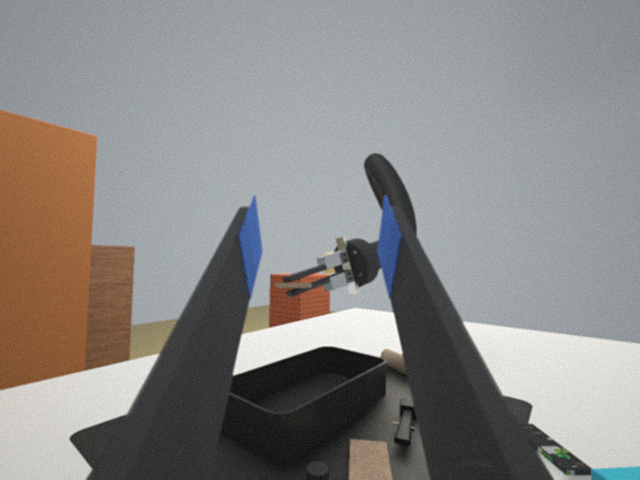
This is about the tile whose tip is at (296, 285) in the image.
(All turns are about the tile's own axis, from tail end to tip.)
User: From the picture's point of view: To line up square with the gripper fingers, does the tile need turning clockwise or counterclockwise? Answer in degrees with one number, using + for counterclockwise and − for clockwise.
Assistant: 16

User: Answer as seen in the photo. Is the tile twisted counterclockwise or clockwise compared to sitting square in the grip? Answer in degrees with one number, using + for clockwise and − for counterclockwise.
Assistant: 16

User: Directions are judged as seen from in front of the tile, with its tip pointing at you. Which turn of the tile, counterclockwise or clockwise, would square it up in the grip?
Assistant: counterclockwise

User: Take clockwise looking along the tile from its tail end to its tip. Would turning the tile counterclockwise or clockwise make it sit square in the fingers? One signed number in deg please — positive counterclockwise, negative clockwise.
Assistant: -16
